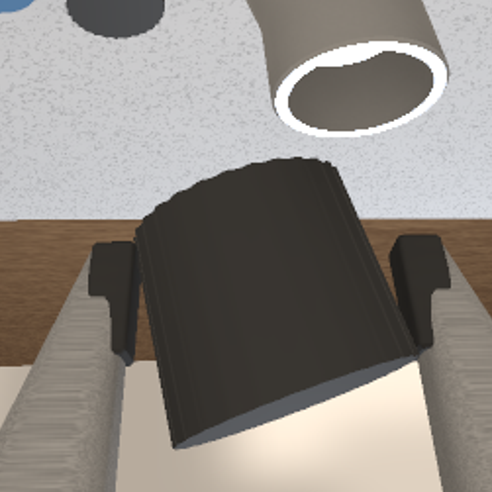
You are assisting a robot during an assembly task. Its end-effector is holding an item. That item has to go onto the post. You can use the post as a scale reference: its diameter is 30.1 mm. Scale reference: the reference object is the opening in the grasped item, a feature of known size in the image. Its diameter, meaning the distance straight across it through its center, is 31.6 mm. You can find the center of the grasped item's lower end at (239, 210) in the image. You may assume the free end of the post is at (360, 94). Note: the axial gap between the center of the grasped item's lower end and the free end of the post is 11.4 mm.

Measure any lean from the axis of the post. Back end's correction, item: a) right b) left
b
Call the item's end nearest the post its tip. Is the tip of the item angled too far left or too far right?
Too far left
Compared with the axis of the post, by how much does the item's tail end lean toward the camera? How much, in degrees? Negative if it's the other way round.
-4.3
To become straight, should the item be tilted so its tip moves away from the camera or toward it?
It should be tilted so its tip moves away from the camera.
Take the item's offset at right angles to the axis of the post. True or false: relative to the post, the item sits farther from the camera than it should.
True
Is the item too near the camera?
No
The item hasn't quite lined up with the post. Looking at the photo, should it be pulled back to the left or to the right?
It should be pulled back to the right.
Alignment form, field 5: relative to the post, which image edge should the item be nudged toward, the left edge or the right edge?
Right edge
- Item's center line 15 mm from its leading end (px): (267, 301)
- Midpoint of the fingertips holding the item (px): (264, 247)
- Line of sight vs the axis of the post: 59.2°
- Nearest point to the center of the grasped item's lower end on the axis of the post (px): (376, 157)
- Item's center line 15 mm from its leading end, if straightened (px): (247, 304)
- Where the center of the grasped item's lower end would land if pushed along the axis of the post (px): (234, 151)
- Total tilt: 12.8°
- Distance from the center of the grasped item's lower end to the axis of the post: 27 mm
